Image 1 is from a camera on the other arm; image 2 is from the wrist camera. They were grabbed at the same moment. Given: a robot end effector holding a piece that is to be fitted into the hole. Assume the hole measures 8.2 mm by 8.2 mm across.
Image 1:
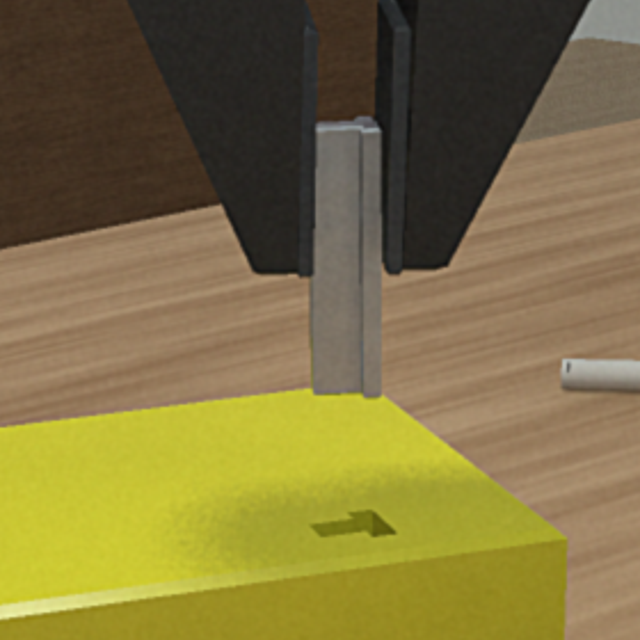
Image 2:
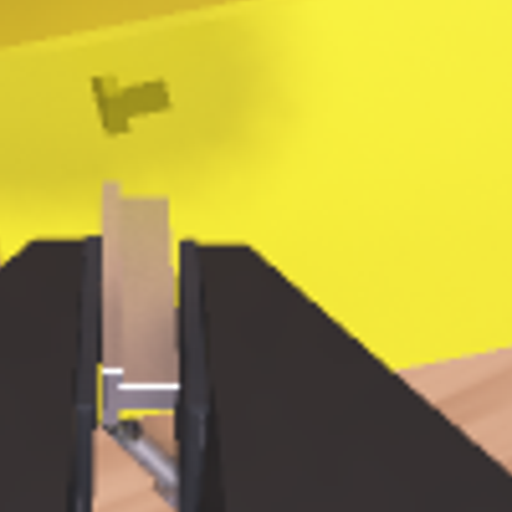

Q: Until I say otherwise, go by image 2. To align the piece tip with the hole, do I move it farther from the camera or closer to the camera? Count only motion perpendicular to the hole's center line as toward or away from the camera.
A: closer

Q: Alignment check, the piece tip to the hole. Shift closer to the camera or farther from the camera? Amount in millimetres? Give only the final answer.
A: closer, 4 mm

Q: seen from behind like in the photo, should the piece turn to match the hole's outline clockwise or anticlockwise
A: anticlockwise

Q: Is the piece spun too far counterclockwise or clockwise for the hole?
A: Clockwise

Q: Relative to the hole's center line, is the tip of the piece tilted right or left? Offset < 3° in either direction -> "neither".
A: neither
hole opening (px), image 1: (350, 526)
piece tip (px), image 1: (344, 391)
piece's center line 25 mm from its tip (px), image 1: (342, 165)
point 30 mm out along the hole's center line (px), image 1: (348, 261)
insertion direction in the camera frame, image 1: [0.06, 0.93, 0.36]
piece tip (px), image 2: (134, 207)
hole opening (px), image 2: (132, 101)
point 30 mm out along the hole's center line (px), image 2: (138, 268)
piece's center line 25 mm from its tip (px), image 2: (138, 366)
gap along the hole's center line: 14 mm
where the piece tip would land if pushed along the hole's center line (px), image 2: (131, 132)
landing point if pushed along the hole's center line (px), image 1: (345, 512)

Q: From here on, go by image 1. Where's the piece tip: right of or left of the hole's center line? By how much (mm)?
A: 0 mm
